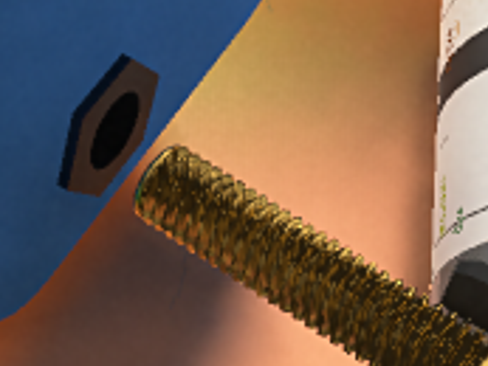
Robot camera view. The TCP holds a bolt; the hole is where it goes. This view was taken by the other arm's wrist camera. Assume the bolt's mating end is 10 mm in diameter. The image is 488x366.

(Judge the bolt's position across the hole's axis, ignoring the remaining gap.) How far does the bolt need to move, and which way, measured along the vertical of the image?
2.8 mm toward the top
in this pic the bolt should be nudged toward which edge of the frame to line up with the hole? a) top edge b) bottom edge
a
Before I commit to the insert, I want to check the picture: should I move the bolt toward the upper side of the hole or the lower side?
Move it toward the upper side in the picture.
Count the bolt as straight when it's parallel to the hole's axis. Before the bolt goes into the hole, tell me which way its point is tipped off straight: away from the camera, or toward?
Away
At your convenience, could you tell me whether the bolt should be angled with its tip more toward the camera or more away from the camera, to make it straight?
Toward
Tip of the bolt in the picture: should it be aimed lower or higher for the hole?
lower
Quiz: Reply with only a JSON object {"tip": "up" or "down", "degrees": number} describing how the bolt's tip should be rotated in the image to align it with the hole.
{"tip": "down", "degrees": 4}
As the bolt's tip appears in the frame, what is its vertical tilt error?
Tip tilted up
